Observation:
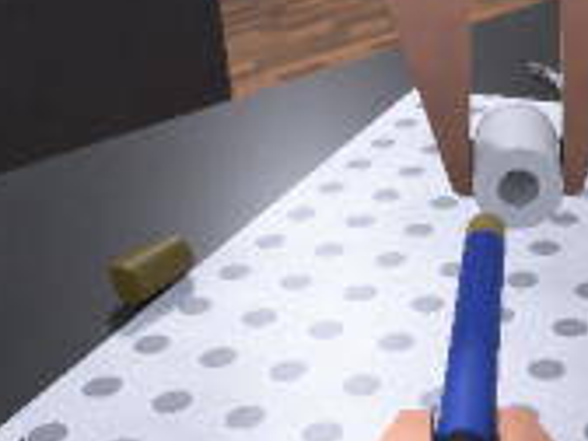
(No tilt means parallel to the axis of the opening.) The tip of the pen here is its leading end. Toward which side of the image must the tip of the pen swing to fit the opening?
Left

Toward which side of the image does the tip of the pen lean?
Right

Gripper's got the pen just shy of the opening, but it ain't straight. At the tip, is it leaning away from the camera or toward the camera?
Away

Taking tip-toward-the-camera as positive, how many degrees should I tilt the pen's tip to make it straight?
6 degrees

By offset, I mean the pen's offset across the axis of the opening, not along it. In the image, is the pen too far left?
Yes

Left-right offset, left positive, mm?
7.7 mm

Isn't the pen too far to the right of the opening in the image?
No
